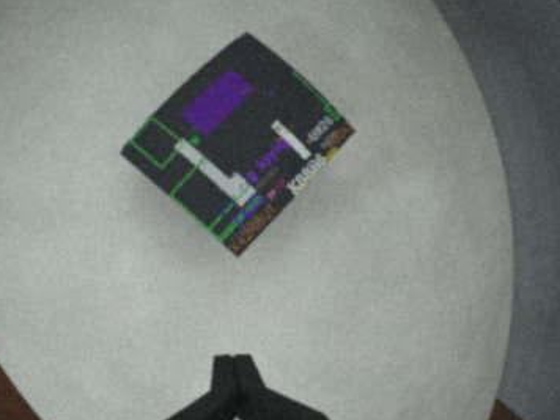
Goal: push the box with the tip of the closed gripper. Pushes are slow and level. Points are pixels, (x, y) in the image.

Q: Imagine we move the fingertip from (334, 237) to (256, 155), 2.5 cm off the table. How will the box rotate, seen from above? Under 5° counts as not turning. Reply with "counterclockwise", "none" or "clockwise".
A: none
